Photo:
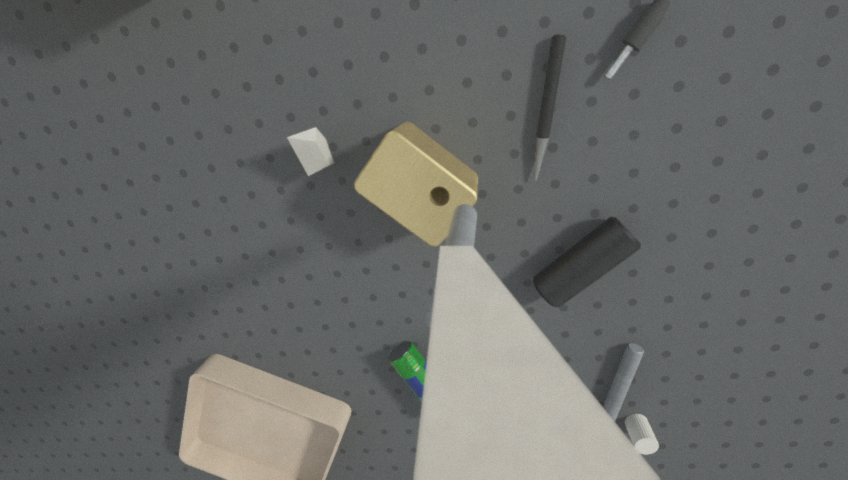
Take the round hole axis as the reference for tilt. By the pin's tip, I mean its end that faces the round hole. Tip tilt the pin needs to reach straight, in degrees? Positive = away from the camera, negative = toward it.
+2.5°
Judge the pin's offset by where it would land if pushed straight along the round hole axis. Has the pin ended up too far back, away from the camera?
No
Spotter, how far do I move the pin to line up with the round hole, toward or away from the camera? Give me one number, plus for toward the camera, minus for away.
-5.6 mm
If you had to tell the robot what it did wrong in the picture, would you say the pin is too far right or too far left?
I'd say it's too far right.
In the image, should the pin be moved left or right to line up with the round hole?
Left
